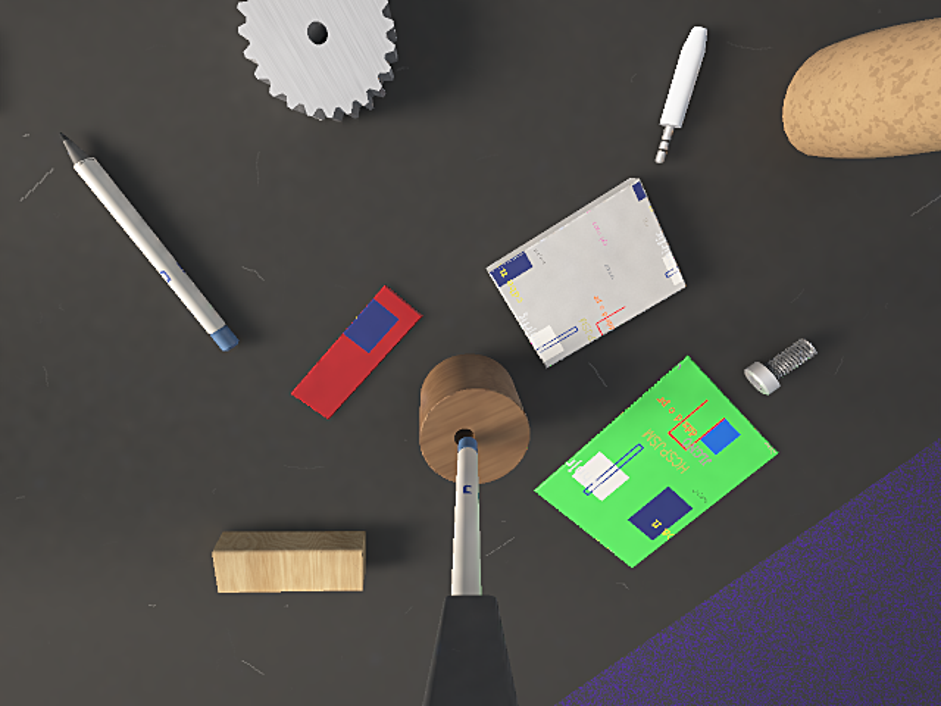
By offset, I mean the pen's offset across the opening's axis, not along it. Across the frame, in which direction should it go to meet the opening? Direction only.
left

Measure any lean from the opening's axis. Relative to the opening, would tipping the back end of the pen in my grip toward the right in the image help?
Yes

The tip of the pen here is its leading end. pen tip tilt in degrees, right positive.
5

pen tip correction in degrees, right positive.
-5

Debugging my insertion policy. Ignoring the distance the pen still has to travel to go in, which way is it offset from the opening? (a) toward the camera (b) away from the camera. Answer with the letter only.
b

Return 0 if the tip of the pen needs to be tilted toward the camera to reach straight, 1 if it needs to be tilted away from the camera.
0
